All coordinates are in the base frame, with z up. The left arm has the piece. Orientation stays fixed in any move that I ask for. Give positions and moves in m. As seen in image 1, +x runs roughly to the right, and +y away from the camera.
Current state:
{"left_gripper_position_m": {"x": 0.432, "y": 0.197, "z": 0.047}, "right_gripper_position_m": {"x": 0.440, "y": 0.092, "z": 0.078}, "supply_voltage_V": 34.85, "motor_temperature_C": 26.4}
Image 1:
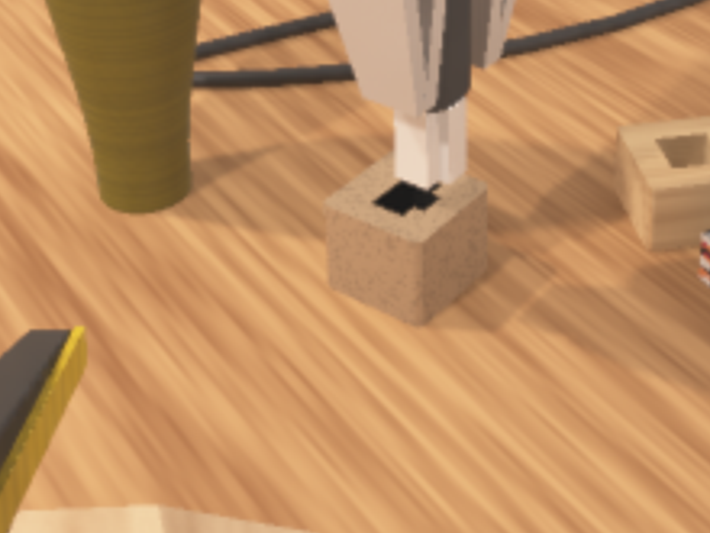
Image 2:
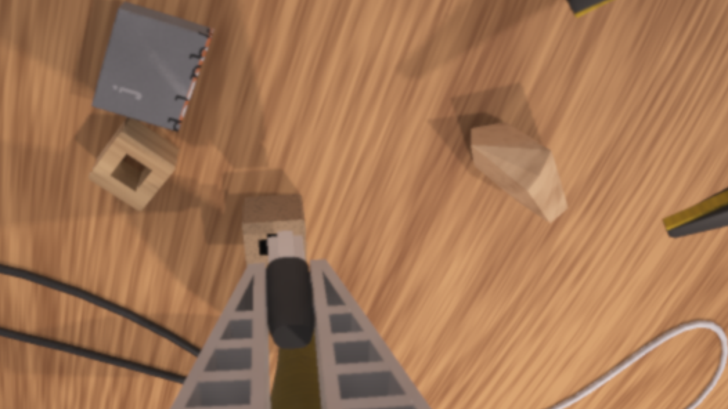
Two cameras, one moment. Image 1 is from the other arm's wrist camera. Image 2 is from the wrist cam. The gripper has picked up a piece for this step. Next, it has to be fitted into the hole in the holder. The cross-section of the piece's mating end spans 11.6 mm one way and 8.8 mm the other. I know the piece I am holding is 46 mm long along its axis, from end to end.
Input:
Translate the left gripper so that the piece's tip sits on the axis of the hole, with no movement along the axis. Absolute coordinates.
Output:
{"x": 0.427, "y": 0.205, "z": 0.047}
